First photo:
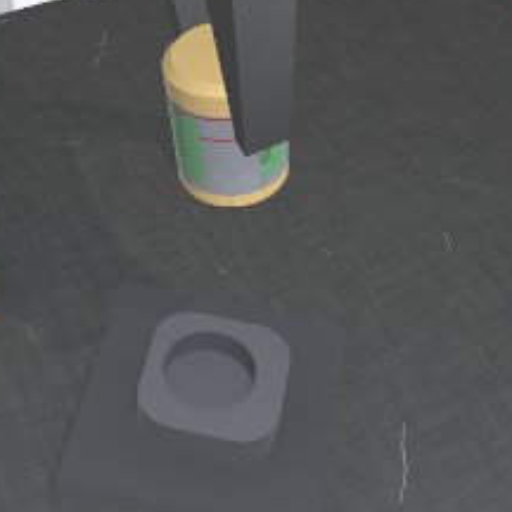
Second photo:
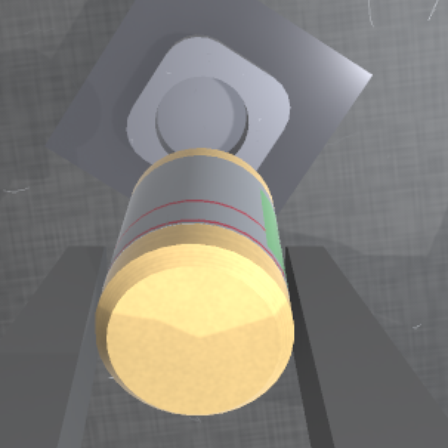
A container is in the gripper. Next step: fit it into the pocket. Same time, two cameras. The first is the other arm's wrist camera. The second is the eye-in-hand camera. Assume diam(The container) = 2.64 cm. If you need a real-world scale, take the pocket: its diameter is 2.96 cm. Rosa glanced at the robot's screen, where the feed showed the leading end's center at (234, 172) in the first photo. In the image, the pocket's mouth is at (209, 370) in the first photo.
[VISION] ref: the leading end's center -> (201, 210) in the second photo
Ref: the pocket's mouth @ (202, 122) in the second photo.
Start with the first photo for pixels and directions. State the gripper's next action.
Tilt the container's tail end 8° right, pivoting on its leading end. Then guide it straight in.
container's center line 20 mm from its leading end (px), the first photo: (228, 109)
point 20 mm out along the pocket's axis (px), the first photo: (214, 332)
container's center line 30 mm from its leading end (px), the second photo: (194, 312)
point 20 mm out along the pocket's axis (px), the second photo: (202, 136)
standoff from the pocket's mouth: 83 mm
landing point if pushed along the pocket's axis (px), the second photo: (199, 122)
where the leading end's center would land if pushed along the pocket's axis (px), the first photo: (208, 367)
